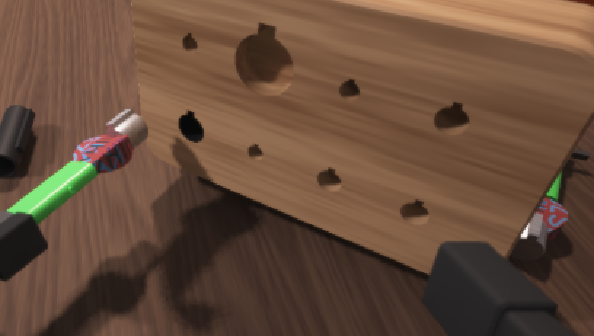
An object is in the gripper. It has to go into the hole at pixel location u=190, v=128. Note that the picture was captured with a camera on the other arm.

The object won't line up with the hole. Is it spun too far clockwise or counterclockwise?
It's spun 22° too far counterclockwise.
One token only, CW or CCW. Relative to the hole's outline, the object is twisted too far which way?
CCW
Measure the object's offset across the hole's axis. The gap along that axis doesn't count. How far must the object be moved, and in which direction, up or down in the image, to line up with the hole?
14.0 mm down
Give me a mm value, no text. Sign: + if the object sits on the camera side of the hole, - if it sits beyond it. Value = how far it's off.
-10.7
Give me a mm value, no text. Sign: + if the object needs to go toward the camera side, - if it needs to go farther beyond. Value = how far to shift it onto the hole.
10.7
